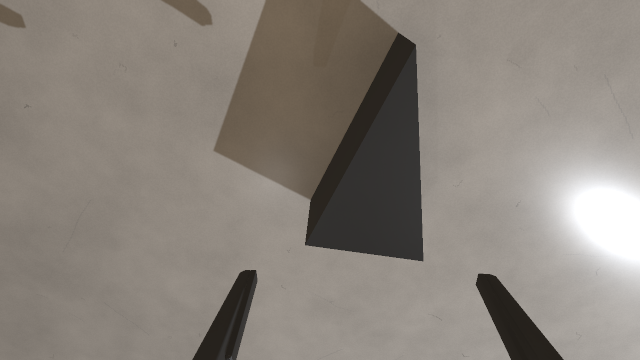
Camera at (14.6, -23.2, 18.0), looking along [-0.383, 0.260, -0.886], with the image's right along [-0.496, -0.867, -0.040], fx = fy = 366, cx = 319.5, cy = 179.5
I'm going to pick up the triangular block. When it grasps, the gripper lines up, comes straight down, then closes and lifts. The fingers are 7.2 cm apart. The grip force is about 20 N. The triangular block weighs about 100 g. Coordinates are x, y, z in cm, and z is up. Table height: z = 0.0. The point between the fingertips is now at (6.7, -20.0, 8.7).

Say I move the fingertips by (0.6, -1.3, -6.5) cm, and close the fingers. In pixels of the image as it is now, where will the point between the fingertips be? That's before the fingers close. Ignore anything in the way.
(374, 161)

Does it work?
Yes
